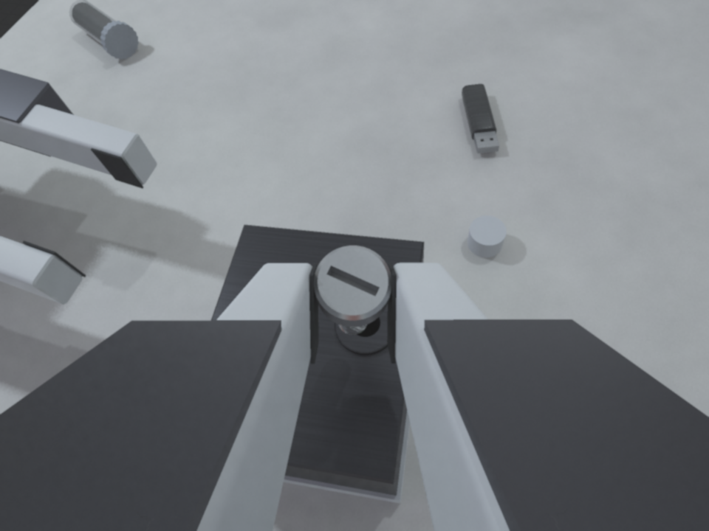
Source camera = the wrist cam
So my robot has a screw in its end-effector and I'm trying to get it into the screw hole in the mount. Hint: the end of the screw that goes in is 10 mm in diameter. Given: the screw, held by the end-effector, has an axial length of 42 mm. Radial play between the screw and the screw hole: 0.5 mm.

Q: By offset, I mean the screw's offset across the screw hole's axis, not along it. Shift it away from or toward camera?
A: Away
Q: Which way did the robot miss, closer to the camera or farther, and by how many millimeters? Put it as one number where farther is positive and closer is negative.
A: -7.2 mm
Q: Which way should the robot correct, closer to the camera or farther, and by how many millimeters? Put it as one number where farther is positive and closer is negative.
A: +7.2 mm
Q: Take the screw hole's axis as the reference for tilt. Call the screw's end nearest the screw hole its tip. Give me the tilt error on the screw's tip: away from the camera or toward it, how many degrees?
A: Away from the camera, 12°
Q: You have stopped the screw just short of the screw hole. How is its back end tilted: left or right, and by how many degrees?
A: Right, 4°
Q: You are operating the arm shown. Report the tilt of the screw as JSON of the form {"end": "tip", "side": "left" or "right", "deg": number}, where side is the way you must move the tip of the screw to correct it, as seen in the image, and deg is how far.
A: {"end": "tip", "side": "right", "deg": 4}
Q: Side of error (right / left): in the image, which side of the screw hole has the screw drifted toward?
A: Left
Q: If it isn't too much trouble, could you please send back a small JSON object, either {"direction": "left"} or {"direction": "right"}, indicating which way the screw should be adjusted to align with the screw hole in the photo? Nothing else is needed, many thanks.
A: {"direction": "right"}
